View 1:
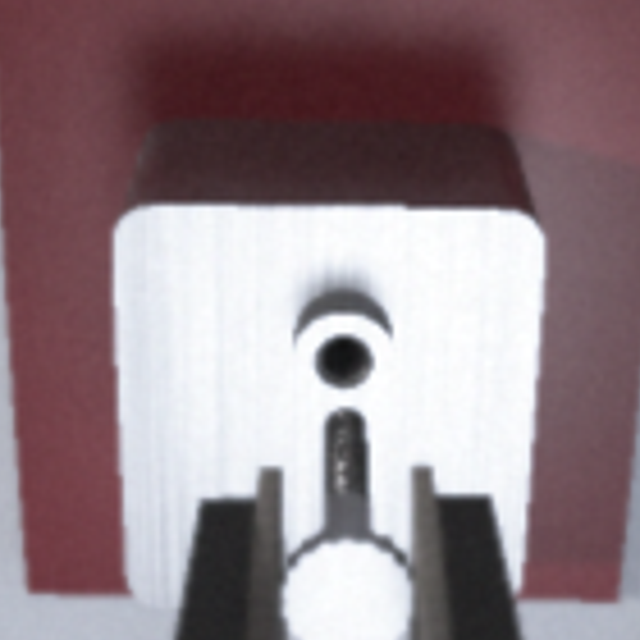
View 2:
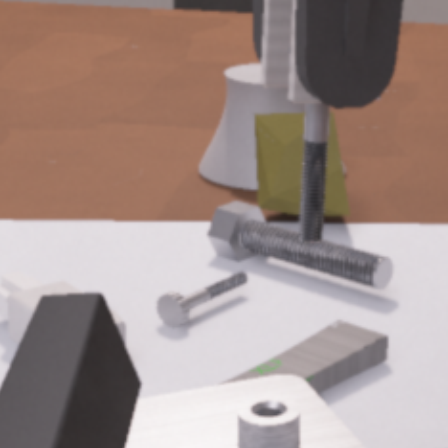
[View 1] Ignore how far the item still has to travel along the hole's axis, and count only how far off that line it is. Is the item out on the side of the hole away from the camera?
No
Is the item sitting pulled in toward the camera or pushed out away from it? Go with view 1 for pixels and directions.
Pulled in toward the camera, 7 mm.
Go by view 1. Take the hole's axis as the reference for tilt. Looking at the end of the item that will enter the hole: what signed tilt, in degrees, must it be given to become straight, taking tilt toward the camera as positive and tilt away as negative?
2°
